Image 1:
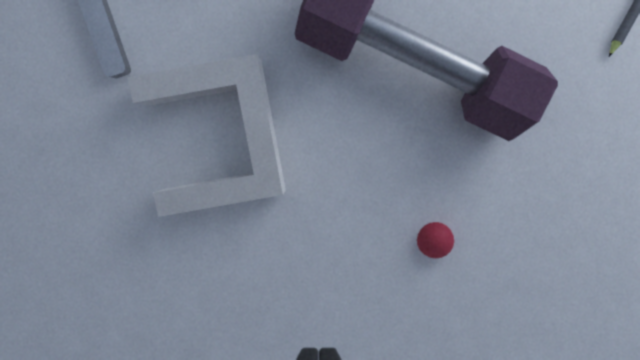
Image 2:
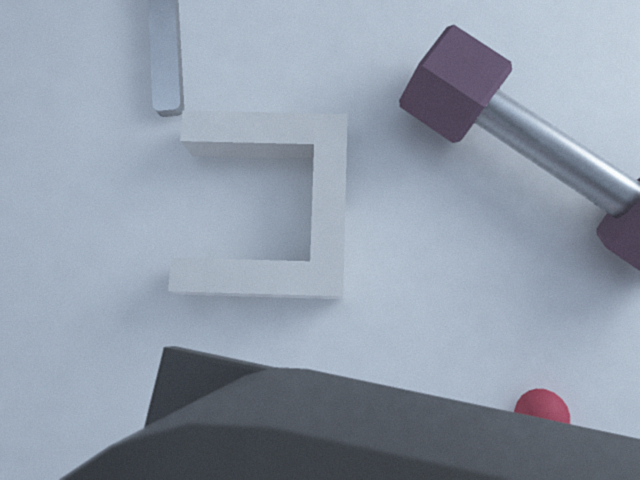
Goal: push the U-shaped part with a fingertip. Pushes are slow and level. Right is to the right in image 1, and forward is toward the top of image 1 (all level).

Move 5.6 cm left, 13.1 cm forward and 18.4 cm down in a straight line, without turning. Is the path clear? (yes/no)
no
